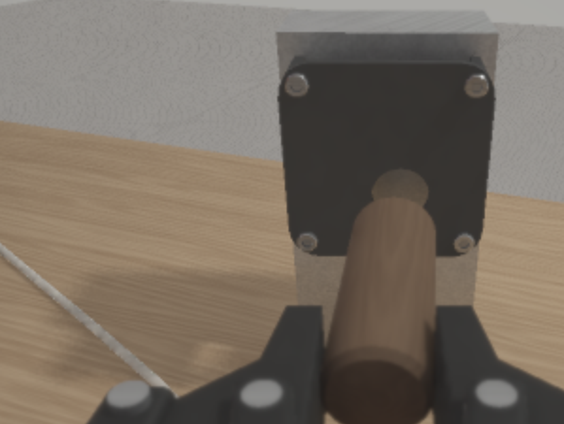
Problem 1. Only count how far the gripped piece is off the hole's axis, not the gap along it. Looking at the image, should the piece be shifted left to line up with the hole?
No
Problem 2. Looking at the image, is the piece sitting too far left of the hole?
Yes
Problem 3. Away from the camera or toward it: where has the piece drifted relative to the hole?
Toward it
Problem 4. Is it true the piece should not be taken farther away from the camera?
No
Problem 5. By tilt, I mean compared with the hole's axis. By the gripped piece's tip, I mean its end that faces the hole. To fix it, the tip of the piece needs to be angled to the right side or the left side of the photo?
It needs to be angled to the left side.
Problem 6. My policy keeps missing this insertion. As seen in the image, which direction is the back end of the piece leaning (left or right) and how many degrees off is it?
Left, 3 degrees
